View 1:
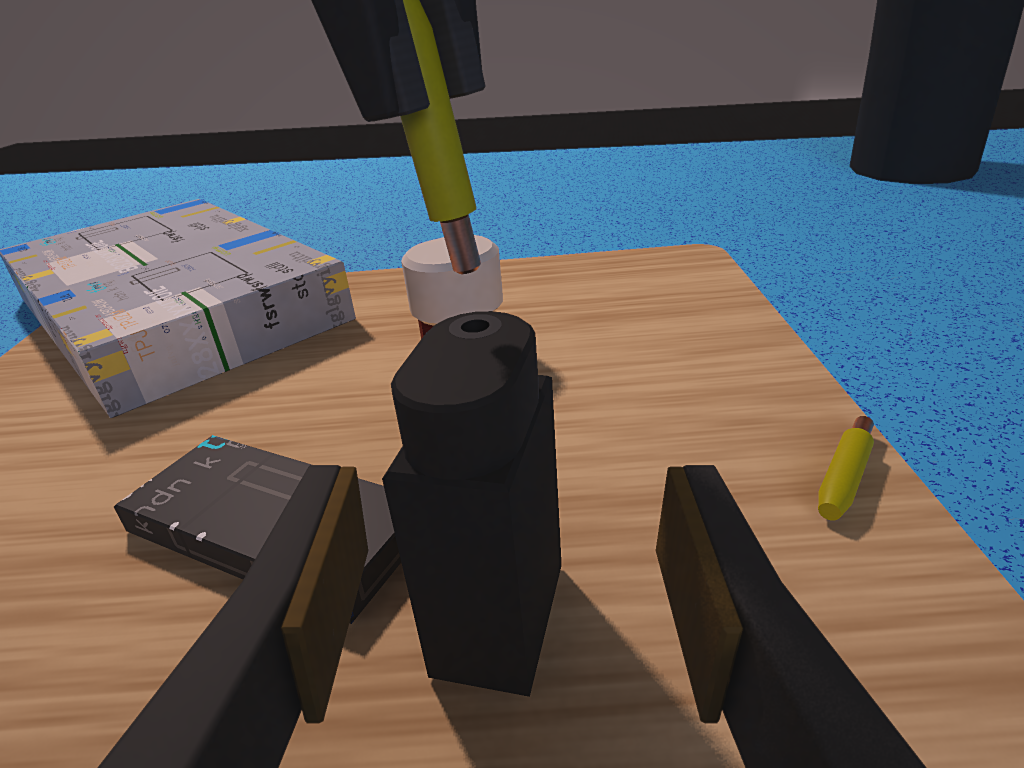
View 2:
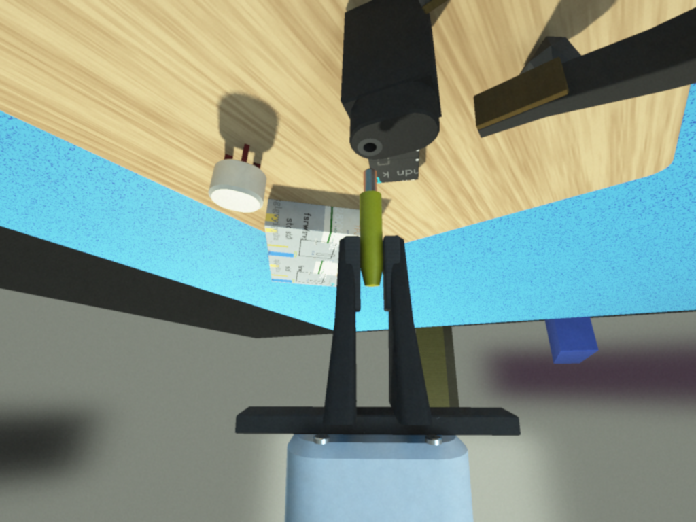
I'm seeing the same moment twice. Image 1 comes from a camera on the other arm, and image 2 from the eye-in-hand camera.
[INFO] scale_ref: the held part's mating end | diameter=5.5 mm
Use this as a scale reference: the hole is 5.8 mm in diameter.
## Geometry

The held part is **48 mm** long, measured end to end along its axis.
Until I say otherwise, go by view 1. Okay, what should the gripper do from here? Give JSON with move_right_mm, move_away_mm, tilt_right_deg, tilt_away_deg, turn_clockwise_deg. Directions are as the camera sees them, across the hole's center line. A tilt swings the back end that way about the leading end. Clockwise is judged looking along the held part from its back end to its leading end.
{"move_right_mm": 0.1, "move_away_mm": -0.1, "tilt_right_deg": 8, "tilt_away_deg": -5, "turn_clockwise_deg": 0}
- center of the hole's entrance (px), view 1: (475, 326)
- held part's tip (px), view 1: (468, 270)
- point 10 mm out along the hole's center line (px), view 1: (469, 279)
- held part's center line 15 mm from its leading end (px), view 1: (447, 192)
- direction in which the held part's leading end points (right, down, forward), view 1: [0.22, 0.87, 0.45]
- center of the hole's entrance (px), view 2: (369, 147)
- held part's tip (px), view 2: (369, 170)
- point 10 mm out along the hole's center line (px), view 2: (369, 166)
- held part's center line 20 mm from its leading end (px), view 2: (370, 216)
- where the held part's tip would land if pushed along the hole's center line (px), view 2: (369, 147)
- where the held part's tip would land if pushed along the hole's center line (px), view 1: (474, 326)
